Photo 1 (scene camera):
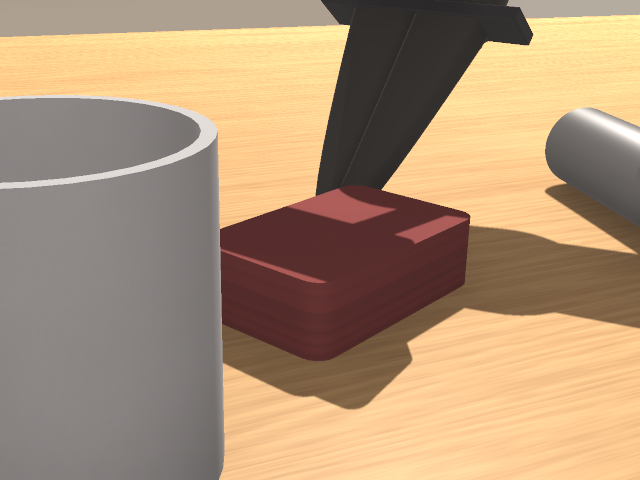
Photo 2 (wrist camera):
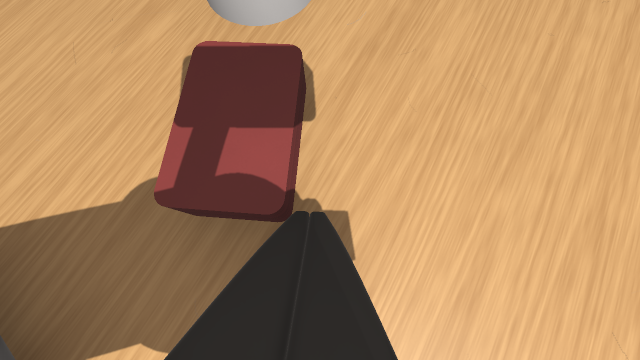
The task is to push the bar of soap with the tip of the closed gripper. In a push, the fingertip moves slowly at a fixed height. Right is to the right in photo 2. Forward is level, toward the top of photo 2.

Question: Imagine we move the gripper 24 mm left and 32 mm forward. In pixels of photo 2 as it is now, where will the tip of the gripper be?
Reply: [261, 157]

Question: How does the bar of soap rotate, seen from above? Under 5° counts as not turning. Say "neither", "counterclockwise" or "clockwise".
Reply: clockwise

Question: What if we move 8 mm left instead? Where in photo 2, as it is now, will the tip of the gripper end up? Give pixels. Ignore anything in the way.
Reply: [293, 221]
